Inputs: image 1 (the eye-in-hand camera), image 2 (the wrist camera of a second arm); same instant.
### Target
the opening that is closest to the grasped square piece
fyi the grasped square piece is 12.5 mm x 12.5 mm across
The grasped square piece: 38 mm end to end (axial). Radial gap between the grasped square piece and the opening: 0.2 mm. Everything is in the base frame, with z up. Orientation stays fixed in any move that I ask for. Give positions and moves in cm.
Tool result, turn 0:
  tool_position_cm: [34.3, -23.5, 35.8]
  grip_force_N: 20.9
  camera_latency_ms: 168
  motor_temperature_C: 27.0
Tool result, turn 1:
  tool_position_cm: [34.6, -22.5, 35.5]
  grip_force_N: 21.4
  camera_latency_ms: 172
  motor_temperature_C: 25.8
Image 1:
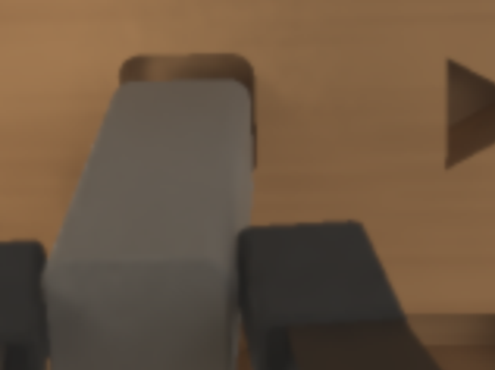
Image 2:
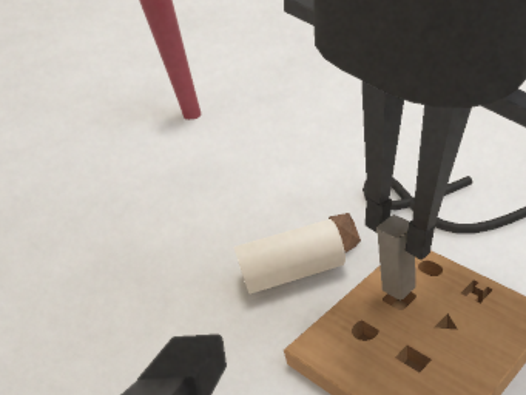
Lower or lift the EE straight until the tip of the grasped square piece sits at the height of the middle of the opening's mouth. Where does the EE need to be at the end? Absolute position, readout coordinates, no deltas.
[34.6, -22.5, 34.8]

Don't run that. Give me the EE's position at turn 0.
[34.3, -23.5, 35.8]

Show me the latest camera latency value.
172 ms
